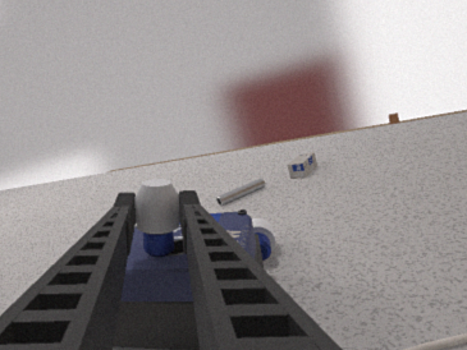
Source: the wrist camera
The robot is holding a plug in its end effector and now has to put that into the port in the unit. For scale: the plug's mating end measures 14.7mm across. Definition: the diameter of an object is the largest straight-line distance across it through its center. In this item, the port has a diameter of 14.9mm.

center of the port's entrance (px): (176, 247)
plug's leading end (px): (158, 252)
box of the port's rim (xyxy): [162, 240, 191, 254]
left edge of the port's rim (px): (162, 250)
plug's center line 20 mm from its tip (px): (157, 212)
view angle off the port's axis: 65 degrees
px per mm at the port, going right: 2.0
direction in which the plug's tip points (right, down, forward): [0.03, 0.98, 0.18]
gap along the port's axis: 1.0 mm
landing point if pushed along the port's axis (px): (159, 254)
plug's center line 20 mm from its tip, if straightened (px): (150, 213)
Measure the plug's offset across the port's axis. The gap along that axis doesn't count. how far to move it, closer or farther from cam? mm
farther, 3.5 mm
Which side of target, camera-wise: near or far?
Near.
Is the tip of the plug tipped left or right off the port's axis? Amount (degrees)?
10 degrees left
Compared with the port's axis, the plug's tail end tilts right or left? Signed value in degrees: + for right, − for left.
+10
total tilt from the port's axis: 10 degrees
